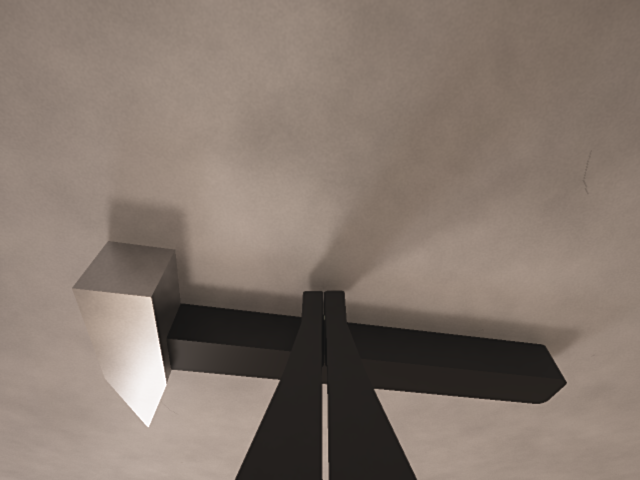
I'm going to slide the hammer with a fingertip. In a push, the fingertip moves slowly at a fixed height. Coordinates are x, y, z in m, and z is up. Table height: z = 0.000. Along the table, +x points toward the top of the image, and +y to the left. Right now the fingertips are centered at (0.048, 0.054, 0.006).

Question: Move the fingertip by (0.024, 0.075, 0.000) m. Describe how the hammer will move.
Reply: It slides, and turns counterclockwise by about 25° (seen from above).
